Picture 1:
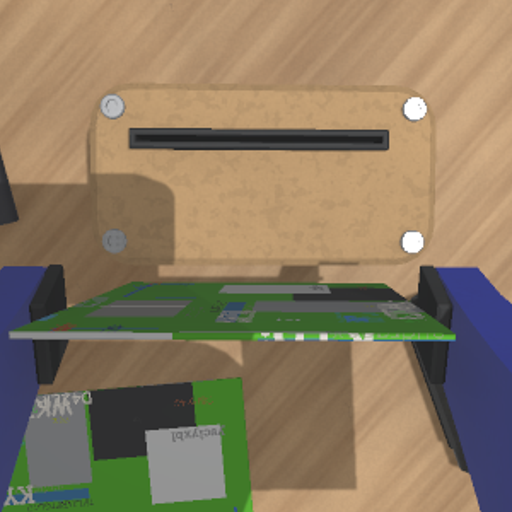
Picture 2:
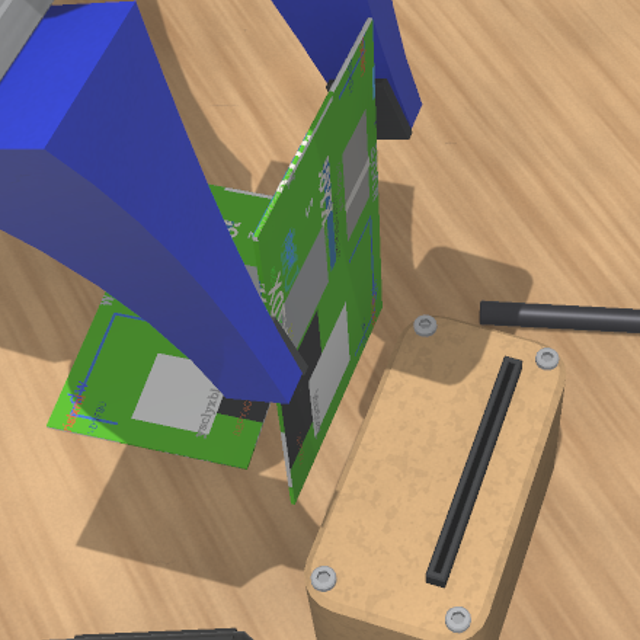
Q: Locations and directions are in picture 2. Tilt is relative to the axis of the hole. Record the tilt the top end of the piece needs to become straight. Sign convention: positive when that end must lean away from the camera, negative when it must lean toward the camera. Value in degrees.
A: -2.8°

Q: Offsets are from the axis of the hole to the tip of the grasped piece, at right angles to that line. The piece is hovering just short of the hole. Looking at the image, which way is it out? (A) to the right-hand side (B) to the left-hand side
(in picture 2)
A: B

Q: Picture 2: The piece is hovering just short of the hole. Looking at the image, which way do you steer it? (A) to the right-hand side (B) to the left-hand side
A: A

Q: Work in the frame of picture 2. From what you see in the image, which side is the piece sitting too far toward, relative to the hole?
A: The left

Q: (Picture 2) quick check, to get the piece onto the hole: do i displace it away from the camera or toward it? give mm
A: toward the camera, 11.9 mm

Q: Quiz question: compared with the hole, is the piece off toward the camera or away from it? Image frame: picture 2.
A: Away from it
